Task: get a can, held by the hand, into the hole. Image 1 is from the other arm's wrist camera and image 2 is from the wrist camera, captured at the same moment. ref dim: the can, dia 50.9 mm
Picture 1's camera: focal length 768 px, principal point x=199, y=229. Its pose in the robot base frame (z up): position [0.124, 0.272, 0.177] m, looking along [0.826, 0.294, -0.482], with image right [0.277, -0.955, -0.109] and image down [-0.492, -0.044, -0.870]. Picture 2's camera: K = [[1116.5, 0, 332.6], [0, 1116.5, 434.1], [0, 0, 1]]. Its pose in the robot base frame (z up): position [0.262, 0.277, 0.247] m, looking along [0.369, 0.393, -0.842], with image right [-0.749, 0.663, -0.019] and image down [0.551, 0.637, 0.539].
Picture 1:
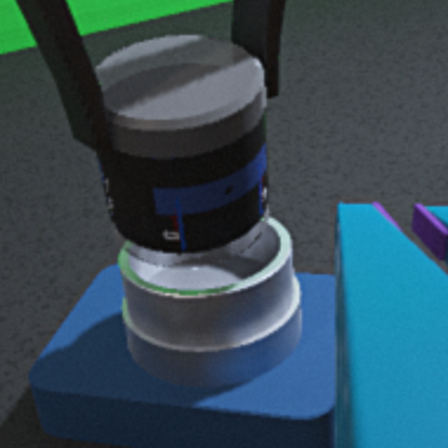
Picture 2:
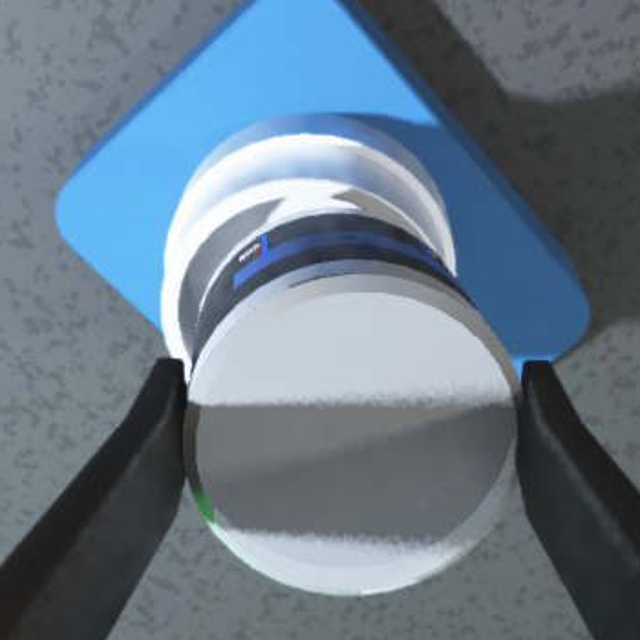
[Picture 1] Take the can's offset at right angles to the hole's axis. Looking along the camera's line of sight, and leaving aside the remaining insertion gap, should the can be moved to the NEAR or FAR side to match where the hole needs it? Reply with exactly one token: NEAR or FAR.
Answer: FAR

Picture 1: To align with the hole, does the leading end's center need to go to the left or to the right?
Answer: right

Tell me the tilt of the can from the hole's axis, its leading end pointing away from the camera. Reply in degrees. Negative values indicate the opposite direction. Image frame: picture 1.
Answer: 12

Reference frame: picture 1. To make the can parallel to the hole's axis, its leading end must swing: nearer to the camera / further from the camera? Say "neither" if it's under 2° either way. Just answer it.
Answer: nearer
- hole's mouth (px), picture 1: x=204, y=247
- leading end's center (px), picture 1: x=190, y=219
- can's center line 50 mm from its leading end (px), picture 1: x=174, y=84
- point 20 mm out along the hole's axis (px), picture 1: x=197, y=194
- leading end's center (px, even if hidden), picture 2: x=331, y=339
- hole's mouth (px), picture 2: x=306, y=319
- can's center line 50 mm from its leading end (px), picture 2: x=356, y=440
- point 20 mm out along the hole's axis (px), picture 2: x=302, y=368
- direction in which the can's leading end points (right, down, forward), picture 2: [-0.07, -0.38, 0.92]
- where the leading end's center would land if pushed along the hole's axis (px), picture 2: x=333, y=306
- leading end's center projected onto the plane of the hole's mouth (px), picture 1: x=195, y=256
